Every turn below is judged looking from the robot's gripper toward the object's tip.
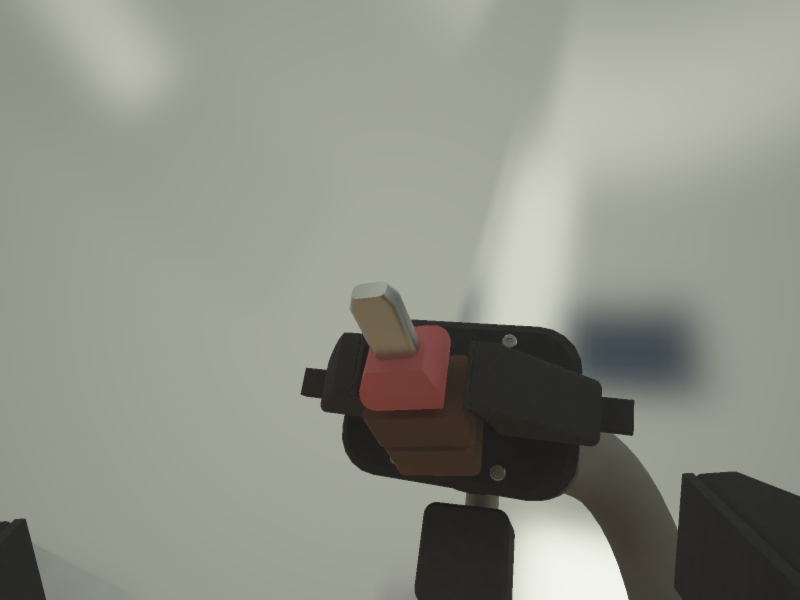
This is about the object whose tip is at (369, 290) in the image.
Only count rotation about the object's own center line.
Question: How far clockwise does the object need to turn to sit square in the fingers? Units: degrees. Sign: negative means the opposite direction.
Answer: -6.8
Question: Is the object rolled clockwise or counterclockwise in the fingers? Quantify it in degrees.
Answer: 6.8° clockwise
